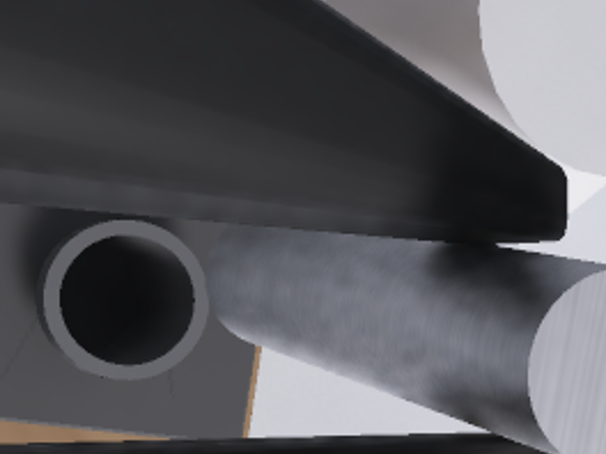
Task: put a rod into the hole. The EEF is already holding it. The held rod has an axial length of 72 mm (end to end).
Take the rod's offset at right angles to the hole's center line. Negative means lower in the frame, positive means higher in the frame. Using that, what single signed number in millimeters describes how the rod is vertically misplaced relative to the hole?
+4 mm
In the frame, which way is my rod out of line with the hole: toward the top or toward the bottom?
top
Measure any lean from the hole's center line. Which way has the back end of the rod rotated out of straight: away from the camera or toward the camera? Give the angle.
Toward the camera, 3°
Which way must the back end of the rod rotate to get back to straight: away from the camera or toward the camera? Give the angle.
Away from the camera, 3°
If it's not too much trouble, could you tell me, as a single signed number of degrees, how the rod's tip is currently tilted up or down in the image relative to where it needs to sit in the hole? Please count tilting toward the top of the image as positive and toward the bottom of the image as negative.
+4°
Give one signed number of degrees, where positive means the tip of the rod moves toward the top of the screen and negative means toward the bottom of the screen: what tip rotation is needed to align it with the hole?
-4
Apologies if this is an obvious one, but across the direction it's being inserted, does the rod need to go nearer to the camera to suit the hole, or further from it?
nearer
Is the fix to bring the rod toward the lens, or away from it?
Toward the lens, 6 mm.
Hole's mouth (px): [128, 300]
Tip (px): [275, 278]
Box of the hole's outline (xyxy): [59, 234, 194, 365]
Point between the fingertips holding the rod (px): [517, 338]
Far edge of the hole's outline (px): [194, 305]
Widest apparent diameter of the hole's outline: 135 px
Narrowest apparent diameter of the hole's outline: 130 px
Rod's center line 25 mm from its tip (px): [366, 302]
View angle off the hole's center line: 17°
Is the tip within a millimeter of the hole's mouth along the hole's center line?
No
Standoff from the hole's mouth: 27 mm
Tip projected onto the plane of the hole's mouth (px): [184, 273]
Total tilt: 5°
